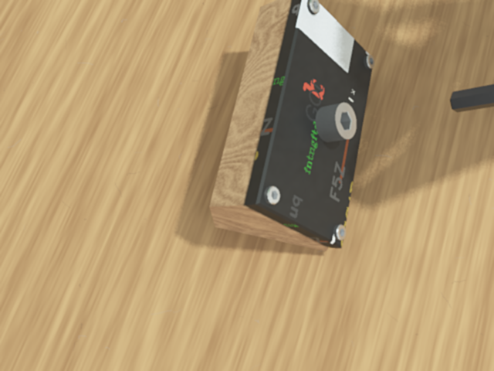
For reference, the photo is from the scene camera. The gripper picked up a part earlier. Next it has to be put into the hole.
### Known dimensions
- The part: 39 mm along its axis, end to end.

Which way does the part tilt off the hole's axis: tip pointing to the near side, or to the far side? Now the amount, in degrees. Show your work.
If it were straight, the part would be seen about 68° from end-on
It's seen about 68° from end-on
Its back end leans 68 - 68 = 0°
Answer: 0°
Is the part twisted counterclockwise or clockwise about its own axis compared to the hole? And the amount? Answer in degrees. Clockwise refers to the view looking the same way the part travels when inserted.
Clockwise, 18°
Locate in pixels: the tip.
x=453, y=102
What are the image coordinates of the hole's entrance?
x=346, y=120
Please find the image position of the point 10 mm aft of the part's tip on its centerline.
x=483, y=97
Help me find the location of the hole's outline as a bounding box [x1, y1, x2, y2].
[340, 112, 351, 129]
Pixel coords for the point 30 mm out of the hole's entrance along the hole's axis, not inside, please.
x=414, y=109
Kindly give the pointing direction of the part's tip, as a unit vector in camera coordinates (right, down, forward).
[-0.71, 0.06, 0.70]
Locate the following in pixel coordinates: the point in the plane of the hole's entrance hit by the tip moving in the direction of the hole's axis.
x=346, y=120
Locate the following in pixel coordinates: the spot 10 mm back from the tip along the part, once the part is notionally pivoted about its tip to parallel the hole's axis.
x=483, y=97
